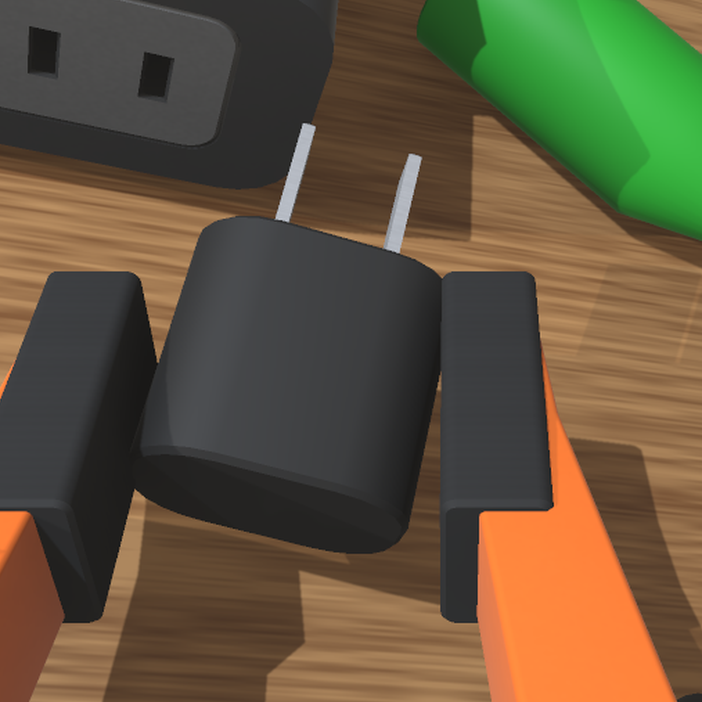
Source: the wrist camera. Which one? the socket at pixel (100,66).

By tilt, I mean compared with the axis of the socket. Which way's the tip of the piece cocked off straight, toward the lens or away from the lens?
Toward
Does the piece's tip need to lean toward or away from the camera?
It needs to lean away from the camera.
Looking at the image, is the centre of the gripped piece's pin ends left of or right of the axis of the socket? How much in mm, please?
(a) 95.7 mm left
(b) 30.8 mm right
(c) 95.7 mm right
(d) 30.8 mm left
b
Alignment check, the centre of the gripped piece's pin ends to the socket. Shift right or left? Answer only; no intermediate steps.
left
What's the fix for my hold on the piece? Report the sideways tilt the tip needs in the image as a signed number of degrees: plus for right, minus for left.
-8°
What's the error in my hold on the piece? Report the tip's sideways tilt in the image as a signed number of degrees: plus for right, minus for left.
8°
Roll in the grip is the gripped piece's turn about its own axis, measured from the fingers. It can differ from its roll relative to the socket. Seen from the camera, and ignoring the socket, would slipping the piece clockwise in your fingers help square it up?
No
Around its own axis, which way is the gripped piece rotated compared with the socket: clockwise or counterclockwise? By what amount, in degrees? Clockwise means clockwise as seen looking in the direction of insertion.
4° counterclockwise
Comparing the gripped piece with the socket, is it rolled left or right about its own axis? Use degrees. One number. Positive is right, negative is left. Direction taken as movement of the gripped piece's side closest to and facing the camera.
-4
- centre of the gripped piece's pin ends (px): (359, 152)
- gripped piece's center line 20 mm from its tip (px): (320, 299)
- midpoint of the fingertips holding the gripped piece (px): (297, 330)
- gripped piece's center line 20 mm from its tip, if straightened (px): (347, 296)
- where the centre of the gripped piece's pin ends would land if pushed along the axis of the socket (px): (362, 110)
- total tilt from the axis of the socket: 10°
